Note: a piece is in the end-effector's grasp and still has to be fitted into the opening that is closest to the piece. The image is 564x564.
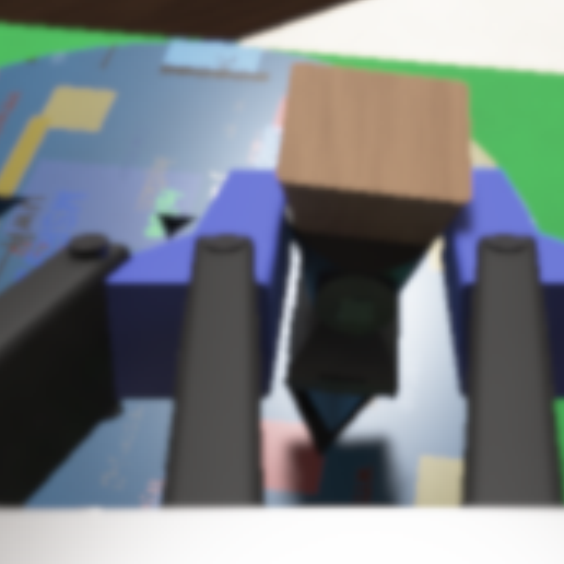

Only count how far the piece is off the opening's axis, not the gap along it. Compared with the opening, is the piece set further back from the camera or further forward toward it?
Further forward

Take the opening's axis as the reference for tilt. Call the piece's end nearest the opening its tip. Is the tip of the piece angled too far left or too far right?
Too far left

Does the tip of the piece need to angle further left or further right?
Further right

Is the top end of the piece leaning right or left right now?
Right

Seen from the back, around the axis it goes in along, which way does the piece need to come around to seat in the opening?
Clockwise

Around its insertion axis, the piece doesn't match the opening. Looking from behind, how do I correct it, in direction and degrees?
Clockwise by 5°

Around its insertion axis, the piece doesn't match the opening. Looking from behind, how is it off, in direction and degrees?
Counter-clockwise by 5°

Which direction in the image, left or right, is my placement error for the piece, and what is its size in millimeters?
Right, 1.2 mm

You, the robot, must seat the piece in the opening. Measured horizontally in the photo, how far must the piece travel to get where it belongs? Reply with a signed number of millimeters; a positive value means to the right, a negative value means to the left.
-1.2 mm

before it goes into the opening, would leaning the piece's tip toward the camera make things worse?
no
